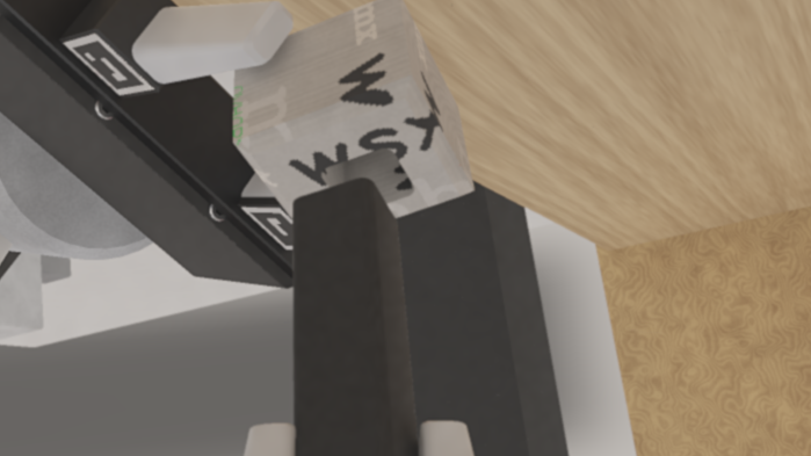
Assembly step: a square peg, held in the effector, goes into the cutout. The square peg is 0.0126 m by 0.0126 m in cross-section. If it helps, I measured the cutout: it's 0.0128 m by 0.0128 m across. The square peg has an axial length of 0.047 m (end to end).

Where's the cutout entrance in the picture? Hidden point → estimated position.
(368, 182)
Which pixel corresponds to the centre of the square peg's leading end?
(345, 213)
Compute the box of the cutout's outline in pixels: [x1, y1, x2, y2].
[317, 145, 418, 216]
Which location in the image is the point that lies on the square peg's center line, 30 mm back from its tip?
(354, 392)
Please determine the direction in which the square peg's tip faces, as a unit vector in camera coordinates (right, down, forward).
[-0.05, -0.74, 0.67]
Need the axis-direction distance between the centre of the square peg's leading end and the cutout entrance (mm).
18.1 mm
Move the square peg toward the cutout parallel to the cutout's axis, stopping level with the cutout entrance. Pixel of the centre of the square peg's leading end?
(338, 127)
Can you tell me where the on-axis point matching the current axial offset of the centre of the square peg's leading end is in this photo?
(377, 267)
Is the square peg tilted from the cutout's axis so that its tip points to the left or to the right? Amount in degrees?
Right, 1°
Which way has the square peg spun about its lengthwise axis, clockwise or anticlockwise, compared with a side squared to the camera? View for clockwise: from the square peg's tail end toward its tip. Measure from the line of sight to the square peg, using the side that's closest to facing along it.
Anticlockwise
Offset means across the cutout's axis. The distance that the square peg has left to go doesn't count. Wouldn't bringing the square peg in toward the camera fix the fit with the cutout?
No
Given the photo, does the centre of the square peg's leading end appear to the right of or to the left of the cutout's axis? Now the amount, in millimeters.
Left, 4.1 mm
